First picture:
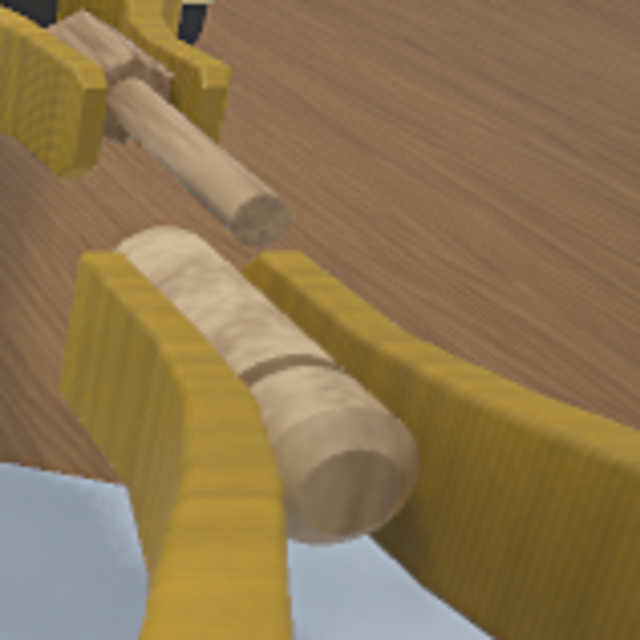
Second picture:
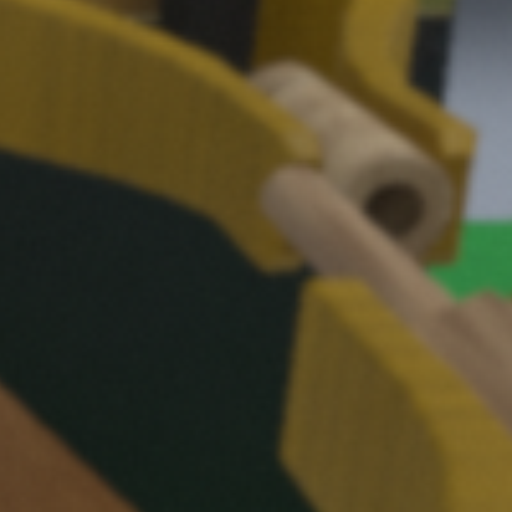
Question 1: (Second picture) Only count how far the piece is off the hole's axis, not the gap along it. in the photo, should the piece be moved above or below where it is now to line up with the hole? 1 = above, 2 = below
2

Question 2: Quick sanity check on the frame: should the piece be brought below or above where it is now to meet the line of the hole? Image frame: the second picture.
Below

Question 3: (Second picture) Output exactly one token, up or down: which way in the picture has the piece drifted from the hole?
up

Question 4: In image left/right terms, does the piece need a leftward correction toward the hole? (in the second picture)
No
